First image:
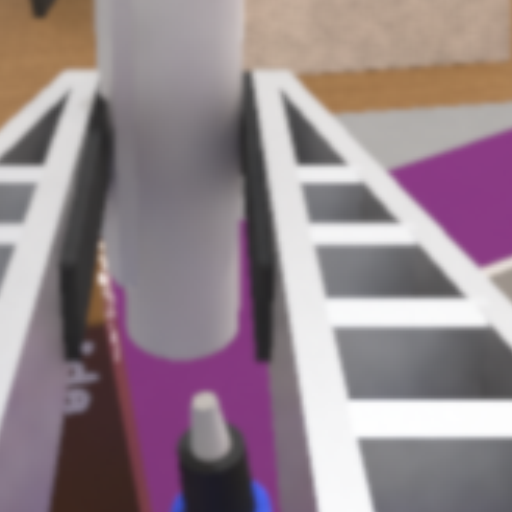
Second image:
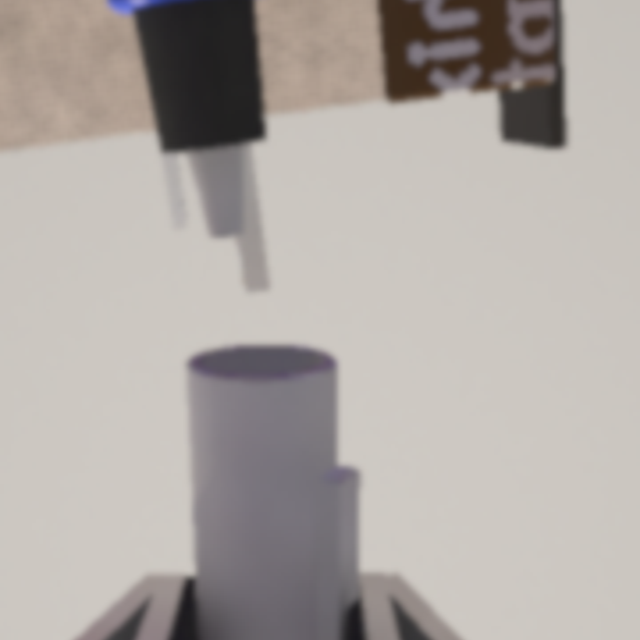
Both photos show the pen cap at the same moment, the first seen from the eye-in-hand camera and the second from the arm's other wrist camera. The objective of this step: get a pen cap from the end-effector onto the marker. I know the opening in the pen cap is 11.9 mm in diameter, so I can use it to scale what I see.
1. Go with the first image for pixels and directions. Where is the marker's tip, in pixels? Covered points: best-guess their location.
(204,401)
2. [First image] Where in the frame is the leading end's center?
(182,324)
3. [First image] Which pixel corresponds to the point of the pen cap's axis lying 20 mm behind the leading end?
(181,188)
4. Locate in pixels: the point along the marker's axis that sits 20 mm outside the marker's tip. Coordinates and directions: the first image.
(186,275)
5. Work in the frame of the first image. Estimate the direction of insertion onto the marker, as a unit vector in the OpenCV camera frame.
[0.12, 0.92, 0.38]
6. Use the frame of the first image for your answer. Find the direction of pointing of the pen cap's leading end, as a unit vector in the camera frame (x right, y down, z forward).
[0.00, 0.92, 0.38]
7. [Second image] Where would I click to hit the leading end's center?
(261,359)
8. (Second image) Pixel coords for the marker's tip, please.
(227,235)
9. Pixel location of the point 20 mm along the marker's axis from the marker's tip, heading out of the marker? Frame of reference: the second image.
(257,447)
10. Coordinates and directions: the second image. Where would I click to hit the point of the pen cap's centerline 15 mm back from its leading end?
(264,508)
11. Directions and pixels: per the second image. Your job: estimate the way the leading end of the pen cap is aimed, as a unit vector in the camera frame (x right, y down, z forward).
[-0.01, -0.92, -0.38]
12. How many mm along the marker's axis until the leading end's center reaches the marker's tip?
11.8 mm
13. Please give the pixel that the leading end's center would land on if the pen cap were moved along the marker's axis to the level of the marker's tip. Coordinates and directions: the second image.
(244,231)
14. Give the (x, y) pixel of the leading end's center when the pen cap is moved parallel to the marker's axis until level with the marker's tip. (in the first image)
(193,396)
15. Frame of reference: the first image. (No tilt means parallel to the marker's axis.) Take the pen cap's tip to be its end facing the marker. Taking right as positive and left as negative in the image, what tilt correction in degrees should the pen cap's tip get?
7°
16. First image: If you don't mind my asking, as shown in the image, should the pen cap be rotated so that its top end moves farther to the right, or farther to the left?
Its top end should move 7° farther to the left.
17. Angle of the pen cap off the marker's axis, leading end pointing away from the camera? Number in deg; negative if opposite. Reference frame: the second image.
-1
